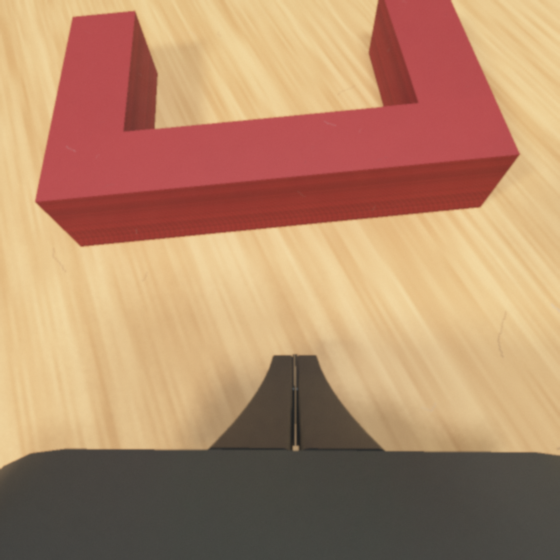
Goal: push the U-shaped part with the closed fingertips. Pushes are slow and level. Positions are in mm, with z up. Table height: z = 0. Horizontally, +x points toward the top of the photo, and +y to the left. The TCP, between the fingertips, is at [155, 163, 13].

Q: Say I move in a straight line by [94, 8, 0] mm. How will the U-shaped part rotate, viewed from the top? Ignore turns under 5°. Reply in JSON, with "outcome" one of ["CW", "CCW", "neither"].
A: {"outcome": "neither"}

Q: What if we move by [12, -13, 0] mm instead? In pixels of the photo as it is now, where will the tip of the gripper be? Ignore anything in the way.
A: [334, 342]
